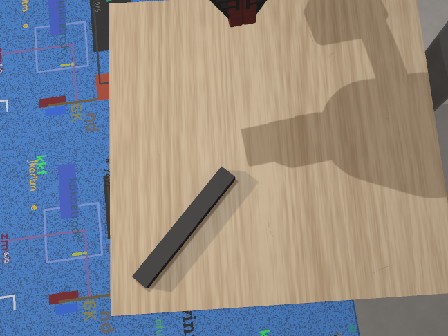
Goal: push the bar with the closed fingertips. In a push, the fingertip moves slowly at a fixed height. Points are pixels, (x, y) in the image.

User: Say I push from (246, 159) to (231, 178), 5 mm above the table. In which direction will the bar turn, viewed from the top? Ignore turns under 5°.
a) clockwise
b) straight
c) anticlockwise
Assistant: b
